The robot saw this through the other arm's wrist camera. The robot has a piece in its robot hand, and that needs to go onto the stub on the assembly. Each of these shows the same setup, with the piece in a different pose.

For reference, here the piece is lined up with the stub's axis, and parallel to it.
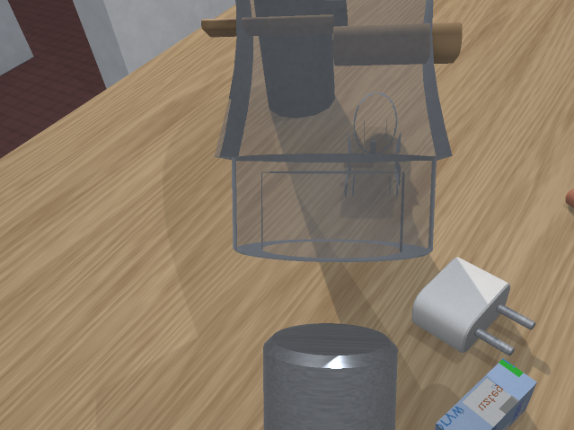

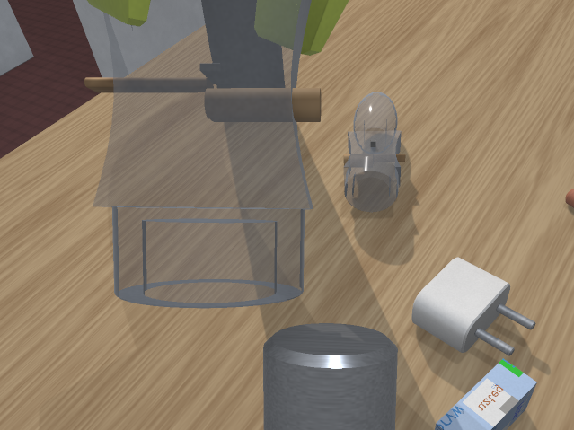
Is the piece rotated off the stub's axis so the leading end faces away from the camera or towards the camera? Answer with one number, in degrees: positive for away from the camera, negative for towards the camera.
-2.2

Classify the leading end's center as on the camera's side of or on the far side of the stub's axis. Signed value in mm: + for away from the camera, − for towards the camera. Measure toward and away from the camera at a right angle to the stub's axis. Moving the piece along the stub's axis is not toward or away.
5.2

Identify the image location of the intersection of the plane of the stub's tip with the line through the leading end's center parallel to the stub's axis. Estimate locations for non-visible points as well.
(211, 330)

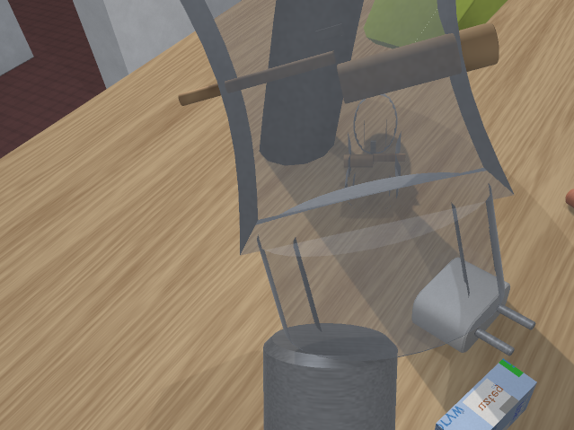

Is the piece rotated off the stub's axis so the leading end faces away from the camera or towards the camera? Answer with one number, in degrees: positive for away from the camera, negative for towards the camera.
13.5

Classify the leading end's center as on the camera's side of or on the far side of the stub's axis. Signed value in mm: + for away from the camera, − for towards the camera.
-9.1

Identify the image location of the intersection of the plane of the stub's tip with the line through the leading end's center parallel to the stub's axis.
(387, 356)

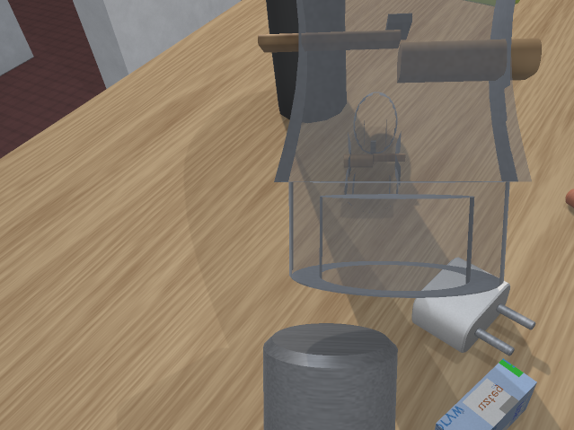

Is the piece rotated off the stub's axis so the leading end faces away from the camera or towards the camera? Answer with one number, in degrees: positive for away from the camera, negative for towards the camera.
0.6

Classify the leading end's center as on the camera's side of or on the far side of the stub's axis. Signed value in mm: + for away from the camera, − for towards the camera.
-4.2

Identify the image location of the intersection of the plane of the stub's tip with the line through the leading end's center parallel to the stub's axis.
(390, 347)

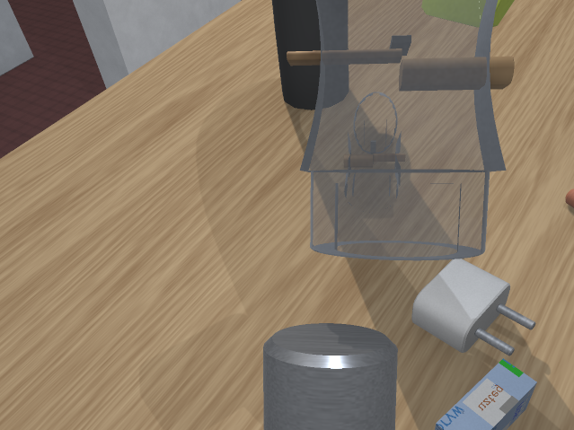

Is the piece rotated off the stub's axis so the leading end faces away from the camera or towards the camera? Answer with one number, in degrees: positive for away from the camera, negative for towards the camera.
0.0

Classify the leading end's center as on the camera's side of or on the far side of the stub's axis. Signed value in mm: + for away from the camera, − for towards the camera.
15.2

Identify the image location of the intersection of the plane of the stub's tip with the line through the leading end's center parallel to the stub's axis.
(392, 318)

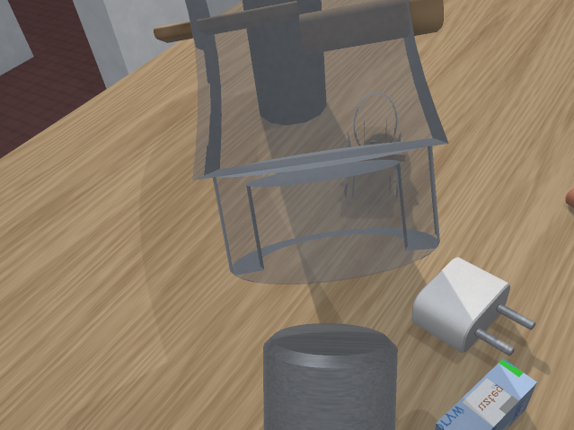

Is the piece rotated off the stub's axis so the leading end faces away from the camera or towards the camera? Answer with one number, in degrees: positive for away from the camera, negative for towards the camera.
6.8

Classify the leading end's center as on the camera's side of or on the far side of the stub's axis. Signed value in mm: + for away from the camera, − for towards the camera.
-5.2

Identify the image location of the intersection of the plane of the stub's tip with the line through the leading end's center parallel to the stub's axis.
(331, 346)

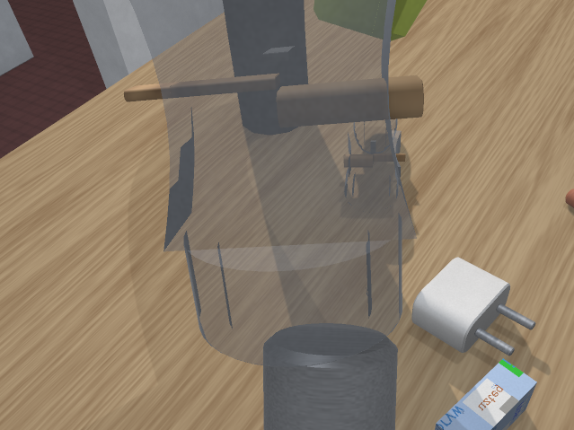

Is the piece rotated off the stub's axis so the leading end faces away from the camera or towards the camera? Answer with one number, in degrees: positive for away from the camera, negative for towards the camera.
16.6

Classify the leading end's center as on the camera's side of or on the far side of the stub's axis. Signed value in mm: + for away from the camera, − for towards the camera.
-3.9

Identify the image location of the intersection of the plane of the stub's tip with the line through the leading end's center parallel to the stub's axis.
(299, 344)

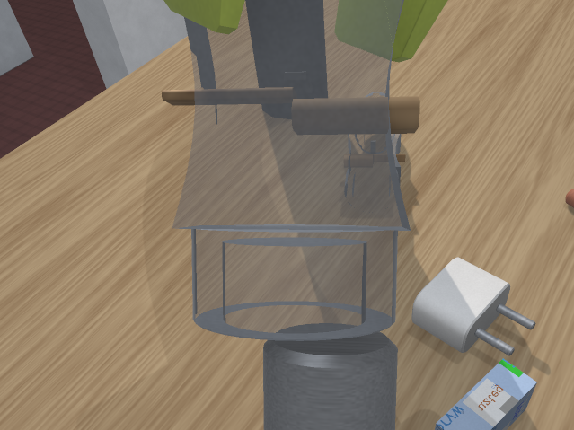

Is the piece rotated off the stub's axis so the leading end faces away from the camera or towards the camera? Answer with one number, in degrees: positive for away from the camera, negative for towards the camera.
-2.5

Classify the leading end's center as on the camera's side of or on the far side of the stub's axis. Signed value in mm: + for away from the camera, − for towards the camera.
-3.4

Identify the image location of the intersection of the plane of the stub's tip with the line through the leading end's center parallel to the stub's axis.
(294, 343)
